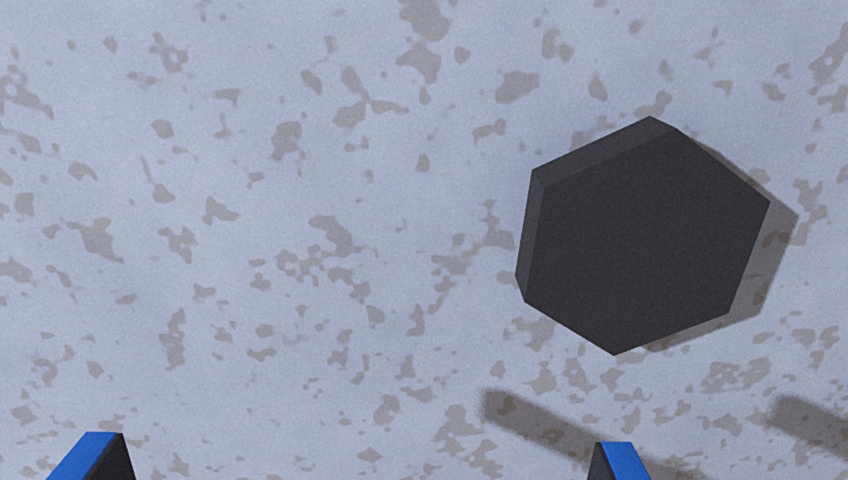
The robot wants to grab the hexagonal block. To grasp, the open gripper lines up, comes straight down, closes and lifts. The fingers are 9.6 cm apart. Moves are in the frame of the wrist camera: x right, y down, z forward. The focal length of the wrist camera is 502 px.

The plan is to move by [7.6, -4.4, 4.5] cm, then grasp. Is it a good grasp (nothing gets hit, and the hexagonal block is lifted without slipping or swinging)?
Yes.

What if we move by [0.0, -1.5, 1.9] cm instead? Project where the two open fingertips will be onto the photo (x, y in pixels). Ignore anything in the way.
[175, 363] and [564, 372]

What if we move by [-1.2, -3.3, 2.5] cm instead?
[142, 285] and [513, 294]
